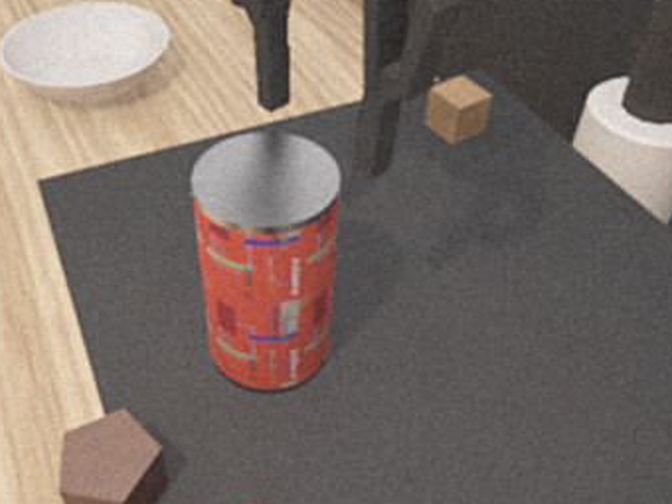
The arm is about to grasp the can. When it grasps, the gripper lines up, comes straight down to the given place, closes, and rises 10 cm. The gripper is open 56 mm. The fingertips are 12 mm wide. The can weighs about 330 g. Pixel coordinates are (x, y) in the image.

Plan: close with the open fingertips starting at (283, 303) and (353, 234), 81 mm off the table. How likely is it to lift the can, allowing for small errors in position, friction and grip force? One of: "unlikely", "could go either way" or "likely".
unlikely
